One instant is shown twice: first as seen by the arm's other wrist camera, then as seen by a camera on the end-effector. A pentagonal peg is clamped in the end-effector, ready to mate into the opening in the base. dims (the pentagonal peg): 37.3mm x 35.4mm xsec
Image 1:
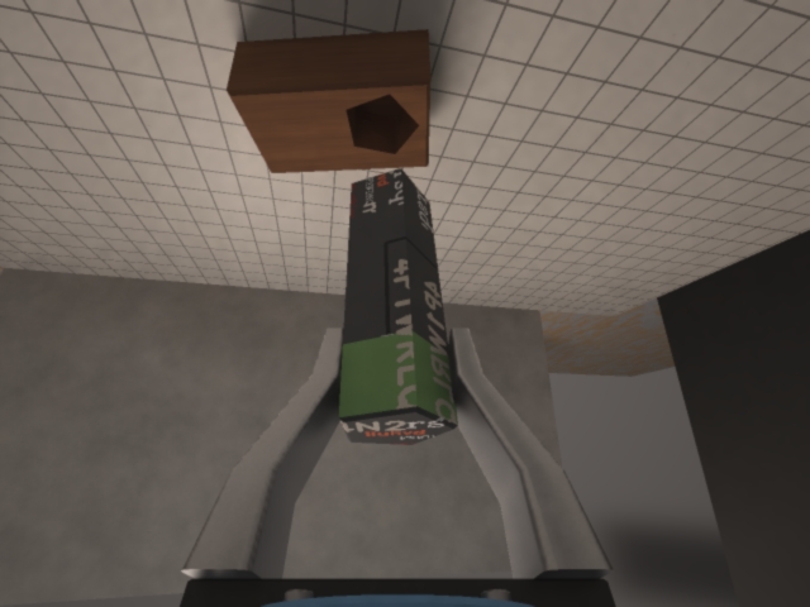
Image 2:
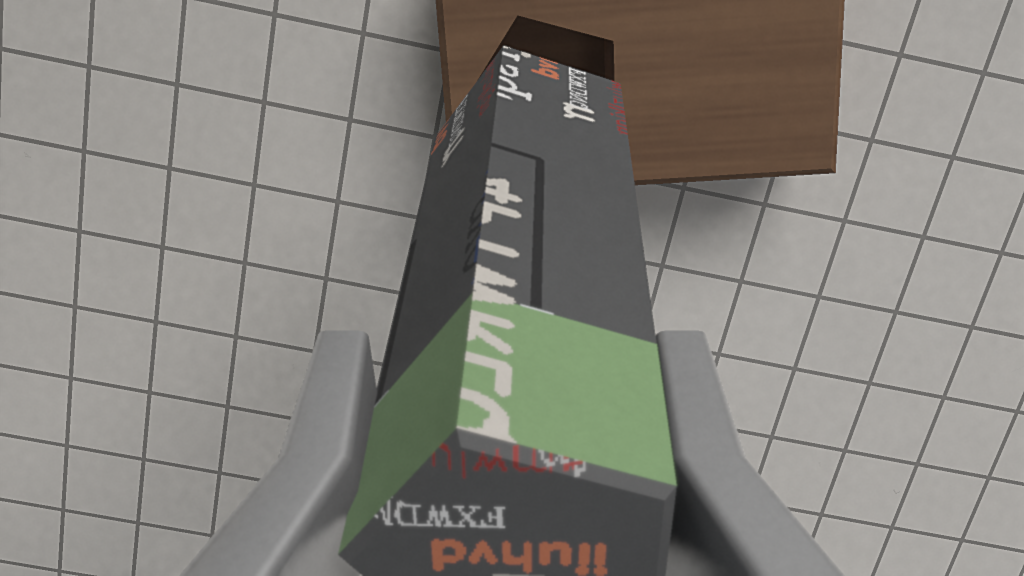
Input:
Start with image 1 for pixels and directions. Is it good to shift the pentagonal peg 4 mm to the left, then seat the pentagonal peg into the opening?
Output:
No. Tilt the pentagonal peg's rear end 13° away from the viewer, pivoting on its tip. Twist it 4° anticlockwise, as seen from its rear end. Then make that move, and slide it straight in.
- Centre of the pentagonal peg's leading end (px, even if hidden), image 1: [387, 201]
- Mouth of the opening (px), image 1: [381, 127]
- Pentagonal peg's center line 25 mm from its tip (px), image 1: [389, 239]
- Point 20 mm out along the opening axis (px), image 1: [380, 158]
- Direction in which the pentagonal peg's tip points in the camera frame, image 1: [-0.04, -0.83, 0.56]
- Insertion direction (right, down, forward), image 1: [0.00, -0.94, 0.35]
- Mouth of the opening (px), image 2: [547, 94]
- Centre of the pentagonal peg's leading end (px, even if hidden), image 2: [535, 135]
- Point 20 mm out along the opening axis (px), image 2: [550, 110]
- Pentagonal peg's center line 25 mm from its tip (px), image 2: [533, 197]
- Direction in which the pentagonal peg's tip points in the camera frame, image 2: [0.04, -0.56, 0.83]
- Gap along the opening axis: 46 mm
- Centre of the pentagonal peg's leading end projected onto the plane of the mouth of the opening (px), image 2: [531, 95]
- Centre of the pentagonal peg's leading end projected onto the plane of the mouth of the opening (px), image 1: [388, 127]
